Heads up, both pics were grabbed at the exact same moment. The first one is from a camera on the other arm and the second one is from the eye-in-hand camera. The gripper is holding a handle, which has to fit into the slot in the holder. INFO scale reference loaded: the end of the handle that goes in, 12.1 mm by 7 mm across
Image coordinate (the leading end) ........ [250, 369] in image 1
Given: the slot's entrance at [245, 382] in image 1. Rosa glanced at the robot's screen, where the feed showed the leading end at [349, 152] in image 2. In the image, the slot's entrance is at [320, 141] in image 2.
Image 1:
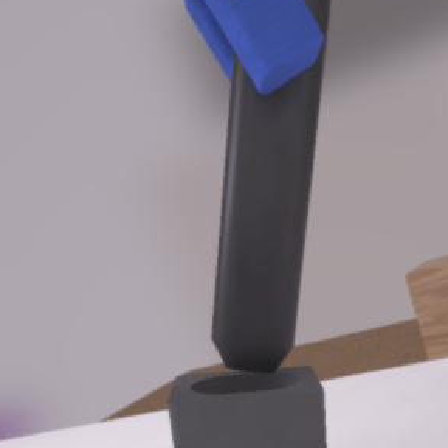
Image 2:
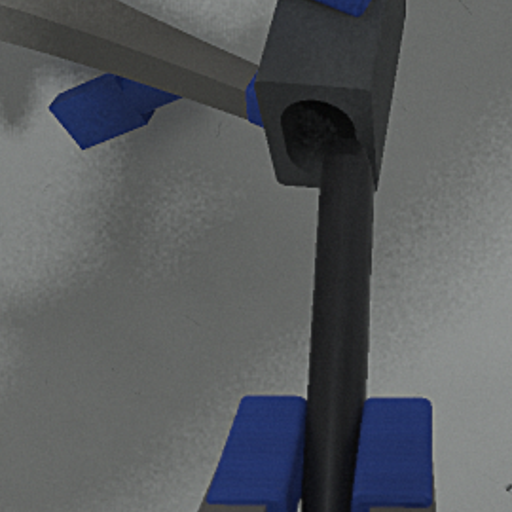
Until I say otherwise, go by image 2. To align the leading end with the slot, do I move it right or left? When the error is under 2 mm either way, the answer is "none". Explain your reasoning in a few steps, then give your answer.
Leading end at [349, 152], slot at [320, 141]
Gap along the axis ≈ 0.8 mm
Pushed straight in, it lands at [350, 148]
Its miss has a component of 30.8 px right
Scale that way ≈ 7.19 px/mm
Offset = 30.8 / 7.19 = 4.3 mm
=> Left
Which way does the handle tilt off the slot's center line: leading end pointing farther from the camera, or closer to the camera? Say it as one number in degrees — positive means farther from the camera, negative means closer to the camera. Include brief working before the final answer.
If it were straight, the handle would be seen about 49° from end-on
It's seen about 58° from end-on
Its rear end leans 58 - 49 = 9° farther from the camera, so its leading end points closer to the camera
=> -9
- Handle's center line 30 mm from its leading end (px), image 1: [270, 152]
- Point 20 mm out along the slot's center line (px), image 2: [295, 259]
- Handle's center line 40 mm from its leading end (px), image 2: [335, 433]
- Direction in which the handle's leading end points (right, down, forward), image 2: [0.02, -0.96, 0.29]
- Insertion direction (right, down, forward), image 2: [0.10, -0.89, 0.45]
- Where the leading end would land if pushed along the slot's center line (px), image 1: [250, 375]
